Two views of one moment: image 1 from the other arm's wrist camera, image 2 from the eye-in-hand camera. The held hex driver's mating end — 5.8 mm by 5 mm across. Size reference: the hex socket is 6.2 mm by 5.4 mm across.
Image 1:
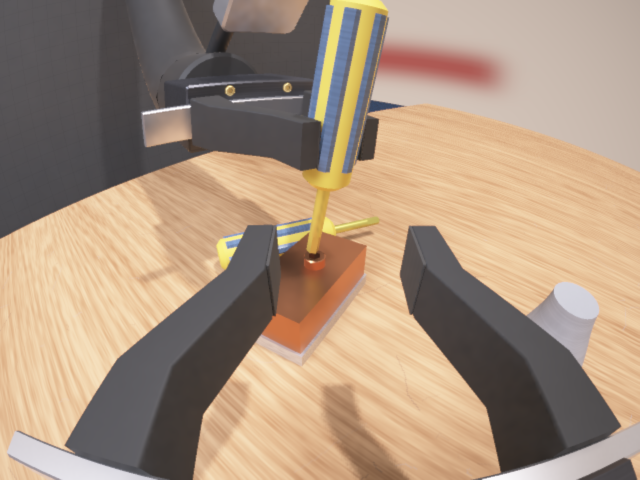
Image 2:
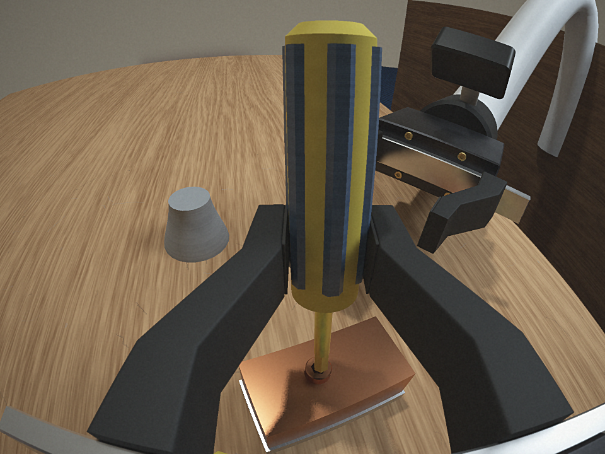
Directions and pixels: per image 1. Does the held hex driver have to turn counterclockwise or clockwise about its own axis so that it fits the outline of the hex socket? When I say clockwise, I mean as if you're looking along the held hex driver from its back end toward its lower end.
counterclockwise

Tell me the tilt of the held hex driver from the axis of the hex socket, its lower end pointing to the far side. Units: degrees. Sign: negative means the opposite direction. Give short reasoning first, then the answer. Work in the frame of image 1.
If it were straight, the held hex driver would be seen about 56° from end-on
It's seen about 51° from end-on
Its back end leans 56 - 51 = 5° to the near side, so its lower end points to the far side
Answer: 5

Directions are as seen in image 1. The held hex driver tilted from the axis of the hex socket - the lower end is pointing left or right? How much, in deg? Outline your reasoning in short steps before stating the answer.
Lower end at [312, 250]
50 mm back along its center line: [330, 154]
If it were straight, that would be at [312, 149]
The difference has a component of 18.1 px right
At about 2.47 px/mm, that's 18.1 / 2.47 = 7.3 mm
Its back end leans asin(7.3 / 50) = 8° that way, so its lower end points left
Answer: left, 8°

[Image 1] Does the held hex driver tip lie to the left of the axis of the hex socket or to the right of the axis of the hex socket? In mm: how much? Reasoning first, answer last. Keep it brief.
Lower end at [312, 250], hex socket at [314, 255]
Gap along the axis ≈ 2.6 mm
Pushed straight in, it lands at [312, 254]
Its miss has a component of 2.3 px left
Scale that way ≈ 2.06 px/mm
Offset = 2.3 / 2.06 = 1.1 mm
Answer: left, 1.1 mm
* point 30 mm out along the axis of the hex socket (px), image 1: [314, 199]
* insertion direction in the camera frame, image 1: [-0.01, 0.83, 0.56]
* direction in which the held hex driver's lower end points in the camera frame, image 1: [-0.16, 0.77, 0.62]
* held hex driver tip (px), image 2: [320, 367]
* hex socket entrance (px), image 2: [318, 367]
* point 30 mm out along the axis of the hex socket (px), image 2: [328, 325]
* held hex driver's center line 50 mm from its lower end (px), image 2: [325, 263]
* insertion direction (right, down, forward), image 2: [-0.06, 0.78, 0.63]
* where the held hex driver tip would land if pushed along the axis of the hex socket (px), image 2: [320, 370]

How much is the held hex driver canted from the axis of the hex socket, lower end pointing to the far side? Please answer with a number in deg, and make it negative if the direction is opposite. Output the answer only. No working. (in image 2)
-8

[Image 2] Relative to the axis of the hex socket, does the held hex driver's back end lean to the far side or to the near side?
far side

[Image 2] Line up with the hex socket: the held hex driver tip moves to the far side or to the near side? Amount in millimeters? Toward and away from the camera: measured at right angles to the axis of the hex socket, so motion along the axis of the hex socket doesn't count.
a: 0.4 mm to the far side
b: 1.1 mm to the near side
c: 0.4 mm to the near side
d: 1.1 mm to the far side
d

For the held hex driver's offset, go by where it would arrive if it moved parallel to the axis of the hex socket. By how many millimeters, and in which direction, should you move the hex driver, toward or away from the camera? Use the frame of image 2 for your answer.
1.1 mm away from the camera
